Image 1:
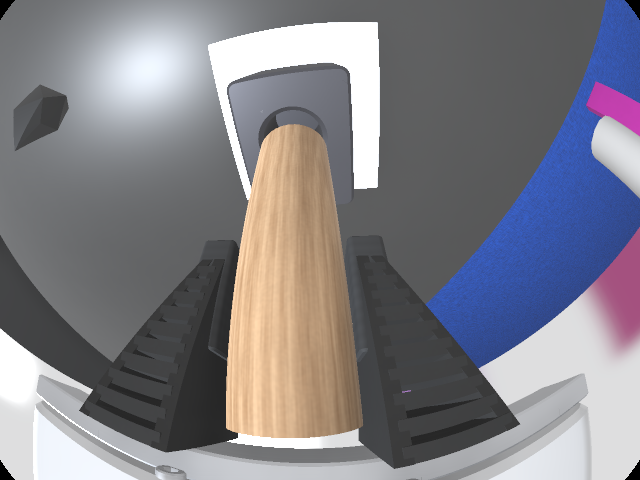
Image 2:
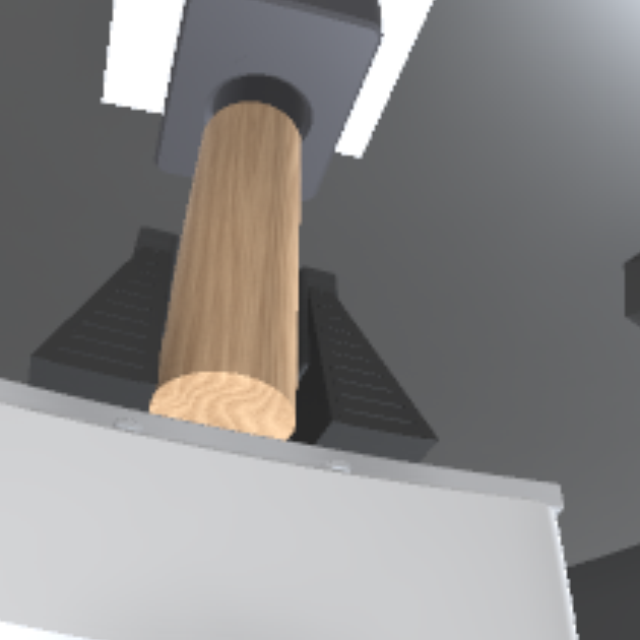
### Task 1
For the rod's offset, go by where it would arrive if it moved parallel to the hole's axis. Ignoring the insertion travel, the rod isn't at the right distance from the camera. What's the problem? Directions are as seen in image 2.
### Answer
It's too close to the camera.

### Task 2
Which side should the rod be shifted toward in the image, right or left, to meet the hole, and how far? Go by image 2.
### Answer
Right, 1 mm

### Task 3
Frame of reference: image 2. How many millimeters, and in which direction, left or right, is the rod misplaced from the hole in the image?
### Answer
1 mm, left

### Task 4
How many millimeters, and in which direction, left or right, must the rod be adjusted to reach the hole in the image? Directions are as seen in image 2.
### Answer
1 mm, right

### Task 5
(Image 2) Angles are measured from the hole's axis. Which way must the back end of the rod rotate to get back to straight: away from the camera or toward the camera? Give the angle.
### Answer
Away from the camera, 9°

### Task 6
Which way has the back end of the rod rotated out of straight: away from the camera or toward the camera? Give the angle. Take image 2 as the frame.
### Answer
Toward the camera, 9°

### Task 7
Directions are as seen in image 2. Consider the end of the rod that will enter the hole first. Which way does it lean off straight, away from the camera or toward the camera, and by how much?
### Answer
Away from the camera, 9°
